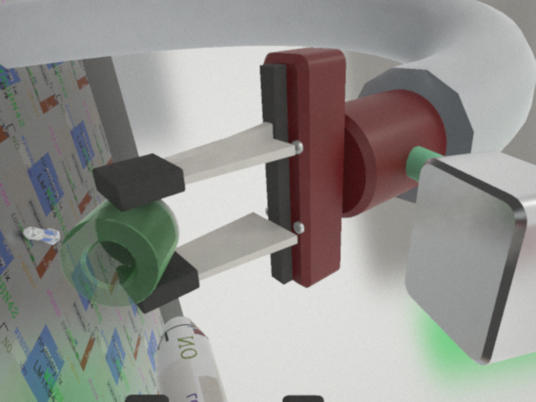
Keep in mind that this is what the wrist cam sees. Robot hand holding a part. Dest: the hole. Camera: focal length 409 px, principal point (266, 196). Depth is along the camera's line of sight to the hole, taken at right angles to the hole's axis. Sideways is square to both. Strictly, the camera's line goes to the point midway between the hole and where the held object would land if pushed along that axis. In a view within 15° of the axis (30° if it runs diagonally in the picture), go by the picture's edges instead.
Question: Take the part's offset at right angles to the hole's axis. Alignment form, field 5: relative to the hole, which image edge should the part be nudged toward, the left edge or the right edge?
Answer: Left edge
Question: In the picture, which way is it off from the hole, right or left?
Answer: right
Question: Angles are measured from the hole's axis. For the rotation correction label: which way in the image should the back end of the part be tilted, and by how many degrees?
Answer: Left, 23.6°
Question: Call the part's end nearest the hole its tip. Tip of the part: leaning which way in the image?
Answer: Left
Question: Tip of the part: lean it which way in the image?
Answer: Right
